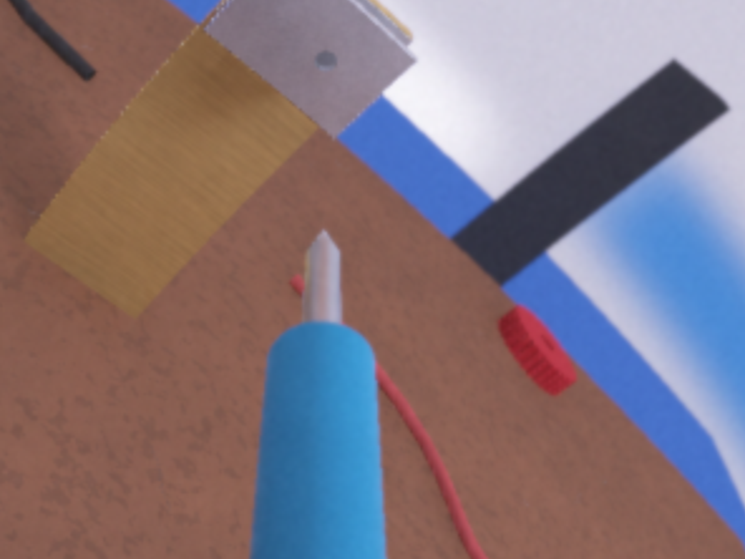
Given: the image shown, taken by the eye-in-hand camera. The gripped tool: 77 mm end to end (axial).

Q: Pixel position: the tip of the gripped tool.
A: (323, 232)

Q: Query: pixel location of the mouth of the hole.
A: (325, 61)

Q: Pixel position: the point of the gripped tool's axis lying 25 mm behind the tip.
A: (320, 348)

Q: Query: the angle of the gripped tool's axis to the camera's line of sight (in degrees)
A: 28

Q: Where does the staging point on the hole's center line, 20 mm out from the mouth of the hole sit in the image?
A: (324, 86)

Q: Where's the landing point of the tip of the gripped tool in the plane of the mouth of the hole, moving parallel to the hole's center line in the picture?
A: (329, 61)

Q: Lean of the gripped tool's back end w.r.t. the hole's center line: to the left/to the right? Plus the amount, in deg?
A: 0°

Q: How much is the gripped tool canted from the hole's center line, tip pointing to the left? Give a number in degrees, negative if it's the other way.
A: 0

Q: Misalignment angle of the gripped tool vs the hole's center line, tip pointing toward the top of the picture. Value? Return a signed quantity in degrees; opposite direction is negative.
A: 3
